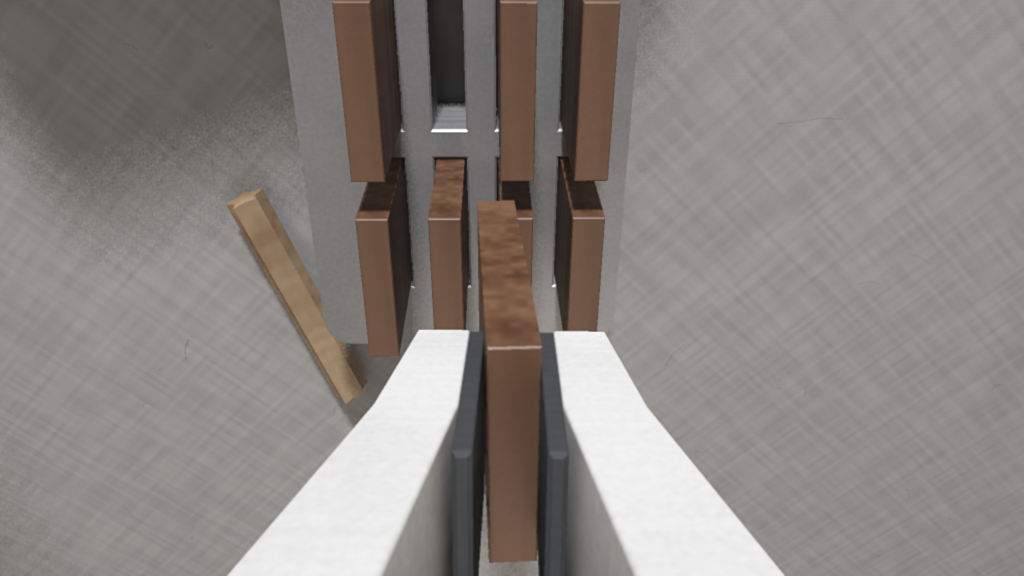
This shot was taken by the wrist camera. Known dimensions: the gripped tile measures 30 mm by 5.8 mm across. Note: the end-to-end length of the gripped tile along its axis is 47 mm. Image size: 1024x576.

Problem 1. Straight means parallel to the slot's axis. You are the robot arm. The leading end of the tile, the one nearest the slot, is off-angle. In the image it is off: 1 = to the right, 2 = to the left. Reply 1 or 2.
2
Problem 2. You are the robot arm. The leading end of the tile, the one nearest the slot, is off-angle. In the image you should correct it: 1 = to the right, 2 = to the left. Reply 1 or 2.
1
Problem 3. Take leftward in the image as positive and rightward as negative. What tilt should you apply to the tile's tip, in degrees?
-1.6°
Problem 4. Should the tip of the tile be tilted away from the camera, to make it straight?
No
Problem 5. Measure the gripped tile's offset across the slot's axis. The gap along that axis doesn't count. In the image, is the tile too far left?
No
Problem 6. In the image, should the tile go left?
Yes
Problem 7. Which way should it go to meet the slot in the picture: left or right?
Left
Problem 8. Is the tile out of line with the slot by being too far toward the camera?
No
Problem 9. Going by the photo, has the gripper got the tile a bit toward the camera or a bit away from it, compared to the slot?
A bit away from the camera, 26.5 mm.
